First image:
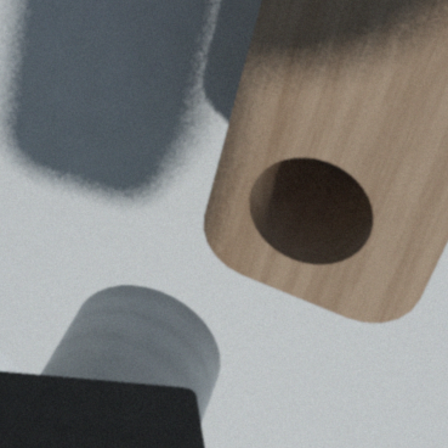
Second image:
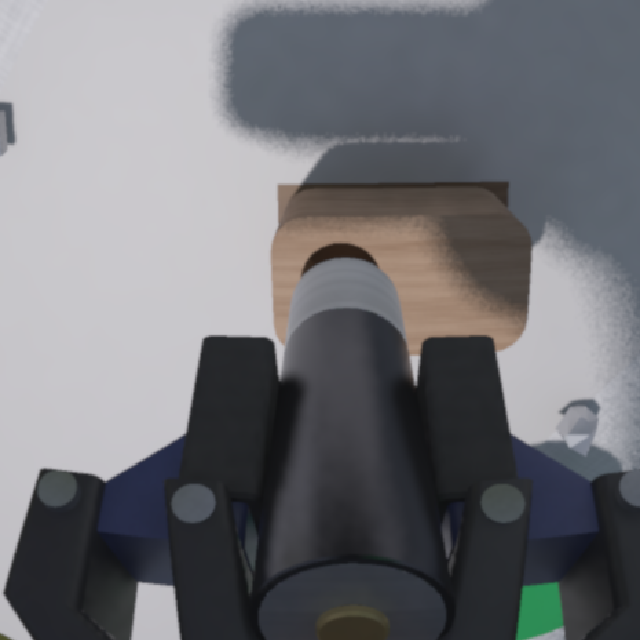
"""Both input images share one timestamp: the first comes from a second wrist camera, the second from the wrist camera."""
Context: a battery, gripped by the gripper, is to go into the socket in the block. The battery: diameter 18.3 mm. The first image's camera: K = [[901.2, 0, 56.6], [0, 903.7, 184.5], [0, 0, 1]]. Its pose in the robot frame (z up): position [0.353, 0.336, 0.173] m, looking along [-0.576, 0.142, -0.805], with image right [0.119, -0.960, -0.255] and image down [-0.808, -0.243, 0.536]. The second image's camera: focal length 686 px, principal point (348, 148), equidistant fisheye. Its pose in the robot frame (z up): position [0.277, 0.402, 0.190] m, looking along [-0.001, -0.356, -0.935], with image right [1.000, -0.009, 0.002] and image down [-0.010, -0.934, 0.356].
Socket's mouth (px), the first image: (309, 212)
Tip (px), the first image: (146, 345)
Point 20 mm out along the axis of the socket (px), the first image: (272, 285)
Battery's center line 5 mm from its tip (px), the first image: (133, 373)
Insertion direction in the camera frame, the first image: [0.46, -0.47, 0.75]
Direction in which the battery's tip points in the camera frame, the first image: [0.38, -0.49, 0.79]
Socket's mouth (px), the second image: (341, 281)
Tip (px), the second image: (345, 307)
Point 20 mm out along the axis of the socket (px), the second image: (340, 313)
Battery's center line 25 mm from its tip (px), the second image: (347, 387)
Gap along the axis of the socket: 41.6 mm
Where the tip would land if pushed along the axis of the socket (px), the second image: (346, 239)
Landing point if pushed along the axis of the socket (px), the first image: (249, 182)
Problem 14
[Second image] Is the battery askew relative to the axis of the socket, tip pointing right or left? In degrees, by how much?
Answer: Left, 0.9°
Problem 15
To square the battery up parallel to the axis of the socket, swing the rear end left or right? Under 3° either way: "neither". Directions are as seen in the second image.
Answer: neither
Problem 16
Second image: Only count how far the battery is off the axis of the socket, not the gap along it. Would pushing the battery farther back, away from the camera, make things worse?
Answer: No
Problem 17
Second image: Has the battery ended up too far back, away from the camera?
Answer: No
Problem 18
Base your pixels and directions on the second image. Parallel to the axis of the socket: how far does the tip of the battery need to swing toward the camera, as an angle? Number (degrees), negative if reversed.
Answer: -4.9
